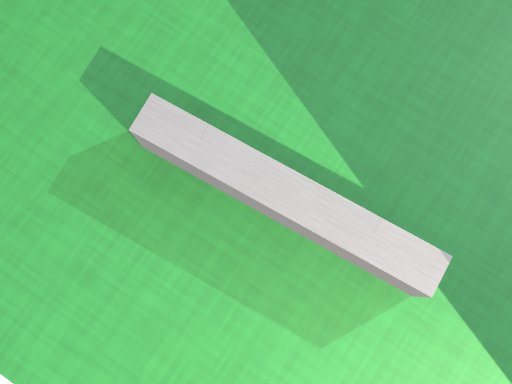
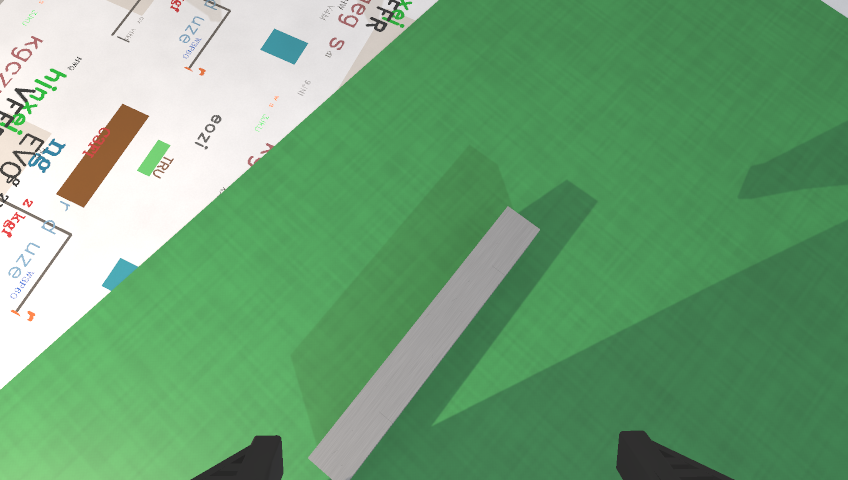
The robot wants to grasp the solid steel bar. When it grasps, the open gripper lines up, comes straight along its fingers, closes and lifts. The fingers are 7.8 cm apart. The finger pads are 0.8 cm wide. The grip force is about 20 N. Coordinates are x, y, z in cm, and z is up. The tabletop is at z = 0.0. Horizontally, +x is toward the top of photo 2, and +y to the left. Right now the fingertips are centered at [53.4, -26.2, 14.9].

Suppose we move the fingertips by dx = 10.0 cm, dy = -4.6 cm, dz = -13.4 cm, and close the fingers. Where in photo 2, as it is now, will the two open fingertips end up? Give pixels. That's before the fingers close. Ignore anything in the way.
[442, 228] and [591, 228]

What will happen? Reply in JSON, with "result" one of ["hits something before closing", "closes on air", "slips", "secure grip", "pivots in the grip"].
{"result": "slips"}
